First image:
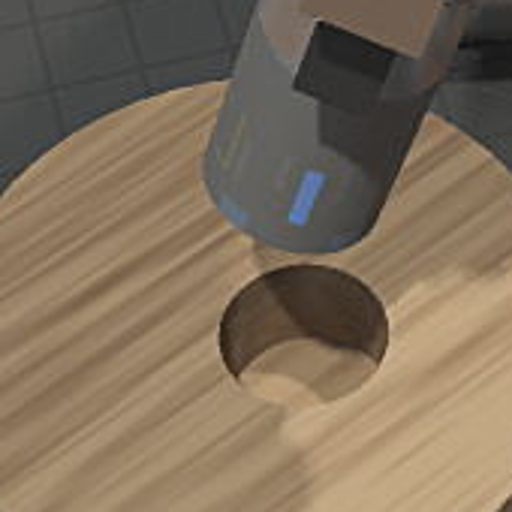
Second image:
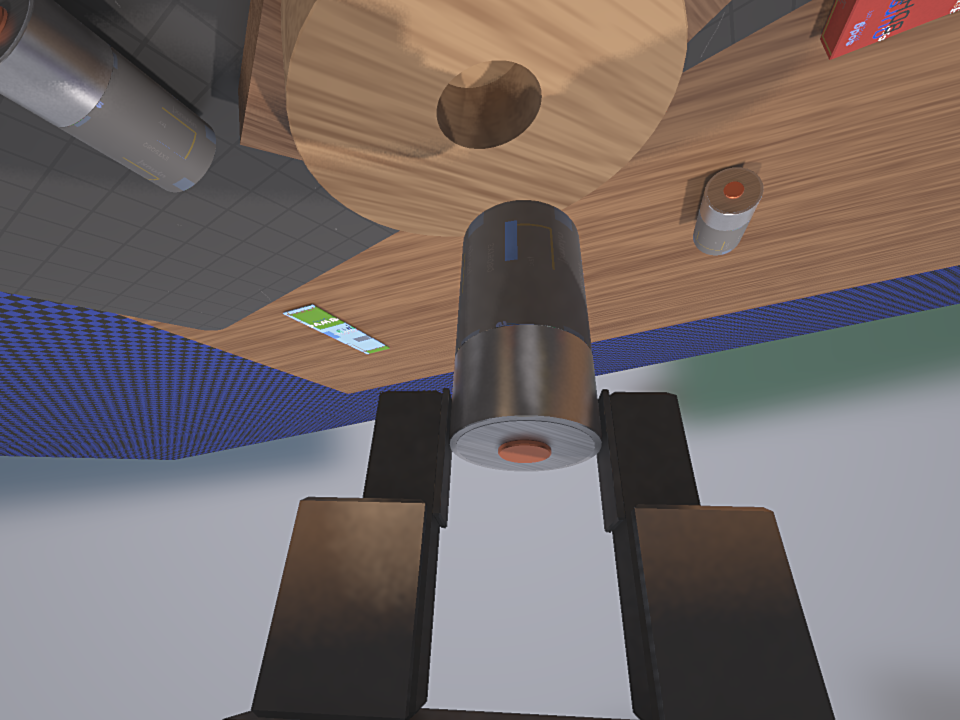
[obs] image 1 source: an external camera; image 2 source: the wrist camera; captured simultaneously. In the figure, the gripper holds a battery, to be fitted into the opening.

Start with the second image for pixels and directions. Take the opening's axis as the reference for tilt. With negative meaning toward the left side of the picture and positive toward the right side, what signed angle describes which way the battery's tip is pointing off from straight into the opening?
+8°
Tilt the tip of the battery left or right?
Left
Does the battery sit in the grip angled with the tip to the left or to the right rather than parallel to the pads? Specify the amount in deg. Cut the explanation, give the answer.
0°
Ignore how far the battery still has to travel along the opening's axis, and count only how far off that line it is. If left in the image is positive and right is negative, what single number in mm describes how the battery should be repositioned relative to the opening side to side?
+0.7 mm
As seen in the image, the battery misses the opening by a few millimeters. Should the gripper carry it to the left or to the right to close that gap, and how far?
To the left, 0.7 mm
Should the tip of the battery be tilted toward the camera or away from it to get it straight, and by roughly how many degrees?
Toward the camera, 18°
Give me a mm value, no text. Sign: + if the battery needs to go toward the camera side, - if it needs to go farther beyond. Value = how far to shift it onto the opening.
-0.8
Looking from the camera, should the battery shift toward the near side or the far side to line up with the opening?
Far side
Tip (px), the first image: (291, 184)
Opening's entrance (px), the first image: (303, 334)
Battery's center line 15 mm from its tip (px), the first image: (314, 127)
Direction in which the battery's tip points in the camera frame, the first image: [-0.29, 0.60, 0.75]
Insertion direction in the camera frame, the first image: [0.03, 0.54, 0.84]
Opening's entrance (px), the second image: (489, 109)
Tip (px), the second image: (520, 246)
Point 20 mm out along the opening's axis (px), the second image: (500, 162)
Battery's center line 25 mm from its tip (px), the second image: (521, 316)
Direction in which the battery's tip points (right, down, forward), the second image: [0.04, -0.86, 0.51]
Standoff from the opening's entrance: 0.0495 m
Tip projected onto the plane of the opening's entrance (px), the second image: (490, 107)
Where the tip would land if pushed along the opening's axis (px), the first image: (307, 337)
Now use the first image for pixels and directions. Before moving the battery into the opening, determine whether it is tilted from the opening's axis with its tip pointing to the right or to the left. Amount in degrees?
19° left
